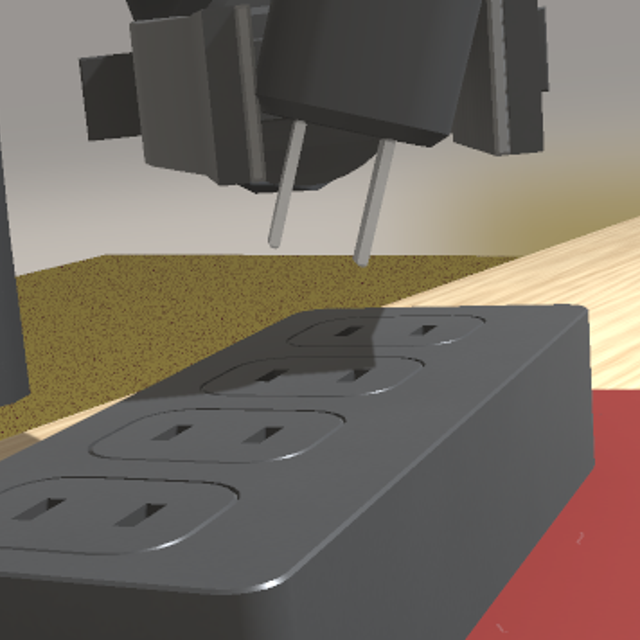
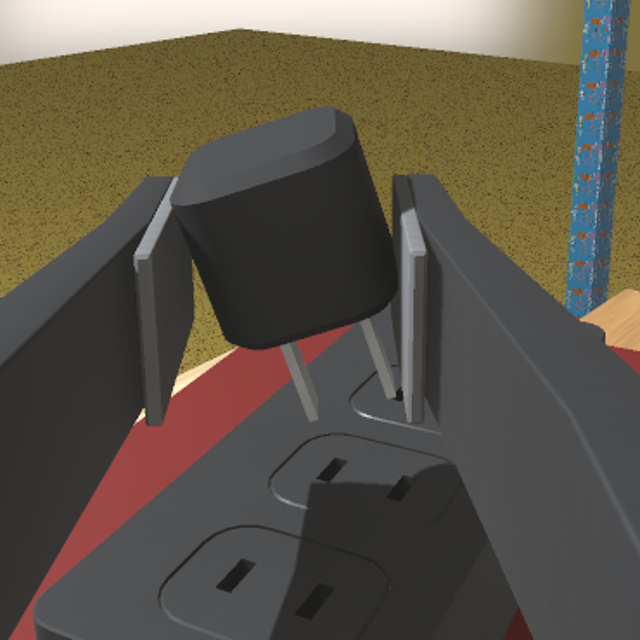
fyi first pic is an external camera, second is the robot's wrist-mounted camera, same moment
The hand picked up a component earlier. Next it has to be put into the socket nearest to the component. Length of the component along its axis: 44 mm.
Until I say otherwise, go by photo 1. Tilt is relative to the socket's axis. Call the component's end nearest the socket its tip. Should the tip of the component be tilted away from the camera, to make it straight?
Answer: Yes

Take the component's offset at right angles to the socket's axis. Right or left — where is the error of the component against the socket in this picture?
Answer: Right

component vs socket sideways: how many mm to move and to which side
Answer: 2.1 mm, left

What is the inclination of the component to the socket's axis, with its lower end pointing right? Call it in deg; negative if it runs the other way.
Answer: -18

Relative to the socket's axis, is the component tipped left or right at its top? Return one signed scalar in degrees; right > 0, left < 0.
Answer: +18

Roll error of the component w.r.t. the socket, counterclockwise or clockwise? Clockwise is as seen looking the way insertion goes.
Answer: Counterclockwise

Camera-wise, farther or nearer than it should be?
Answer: Farther

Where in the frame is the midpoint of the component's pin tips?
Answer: (316, 255)

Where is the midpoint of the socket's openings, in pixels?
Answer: (311, 375)

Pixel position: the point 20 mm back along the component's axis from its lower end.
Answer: (347, 115)

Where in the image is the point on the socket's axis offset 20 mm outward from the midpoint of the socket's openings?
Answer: (299, 236)

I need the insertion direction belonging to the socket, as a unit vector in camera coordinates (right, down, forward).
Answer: [0.11, 0.96, 0.24]

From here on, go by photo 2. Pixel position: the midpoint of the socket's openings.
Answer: (366, 478)

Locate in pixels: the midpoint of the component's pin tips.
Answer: (352, 400)

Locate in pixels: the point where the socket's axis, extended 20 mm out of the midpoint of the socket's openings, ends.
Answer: (366, 369)

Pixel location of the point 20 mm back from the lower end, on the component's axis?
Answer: (312, 290)

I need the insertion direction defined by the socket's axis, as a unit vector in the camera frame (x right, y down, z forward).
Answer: [0.01, 0.95, 0.30]

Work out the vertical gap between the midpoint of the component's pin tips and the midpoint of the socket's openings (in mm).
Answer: 16.6 mm

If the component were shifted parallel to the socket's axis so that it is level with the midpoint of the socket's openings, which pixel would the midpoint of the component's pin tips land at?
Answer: (353, 492)

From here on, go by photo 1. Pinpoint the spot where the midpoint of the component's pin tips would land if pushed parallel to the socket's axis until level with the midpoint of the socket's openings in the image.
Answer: (325, 368)

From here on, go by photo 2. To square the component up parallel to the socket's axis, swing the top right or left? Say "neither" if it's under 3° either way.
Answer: Right

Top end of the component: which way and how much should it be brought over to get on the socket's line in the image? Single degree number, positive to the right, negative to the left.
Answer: 18°

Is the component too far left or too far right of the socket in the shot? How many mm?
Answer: Left, 2.2 mm

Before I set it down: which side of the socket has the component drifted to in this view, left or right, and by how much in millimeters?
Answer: Left, 2.2 millimeters
